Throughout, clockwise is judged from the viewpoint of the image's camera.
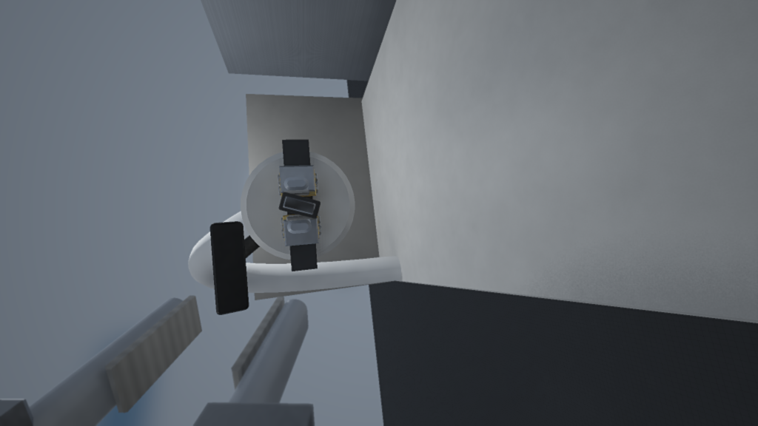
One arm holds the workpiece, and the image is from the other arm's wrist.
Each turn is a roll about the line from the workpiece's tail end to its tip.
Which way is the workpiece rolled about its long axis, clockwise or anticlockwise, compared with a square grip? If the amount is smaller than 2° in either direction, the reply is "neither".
clockwise
